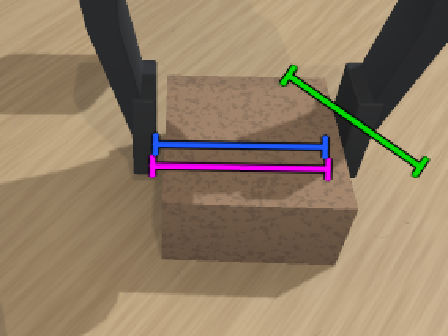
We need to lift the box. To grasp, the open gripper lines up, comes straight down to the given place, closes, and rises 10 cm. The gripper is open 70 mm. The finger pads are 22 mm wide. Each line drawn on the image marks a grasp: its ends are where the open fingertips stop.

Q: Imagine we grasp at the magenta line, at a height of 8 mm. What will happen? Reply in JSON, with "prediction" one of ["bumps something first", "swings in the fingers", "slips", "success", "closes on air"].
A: {"prediction": "success"}
